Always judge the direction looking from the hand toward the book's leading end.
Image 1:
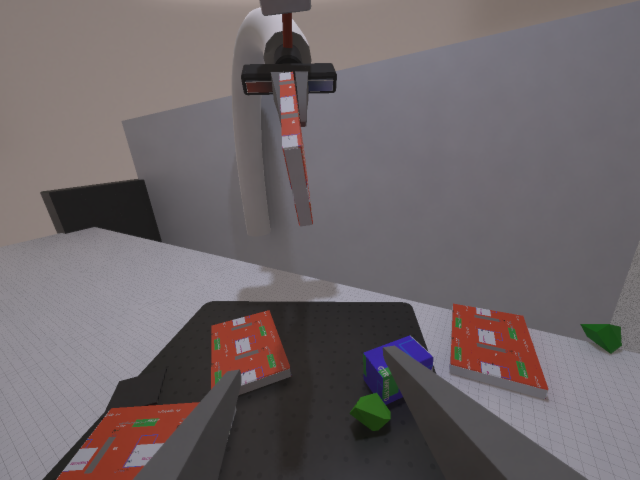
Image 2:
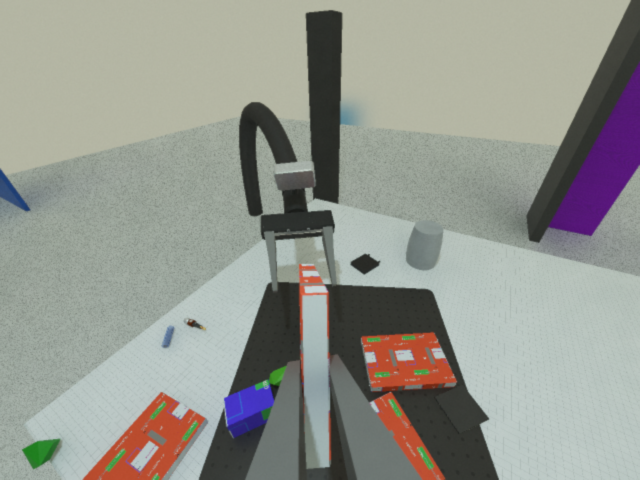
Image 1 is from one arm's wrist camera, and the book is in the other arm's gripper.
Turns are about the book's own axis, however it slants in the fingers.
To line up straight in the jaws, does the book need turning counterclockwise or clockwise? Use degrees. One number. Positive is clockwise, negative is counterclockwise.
-6
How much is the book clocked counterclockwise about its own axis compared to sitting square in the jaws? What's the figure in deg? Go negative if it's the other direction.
-6
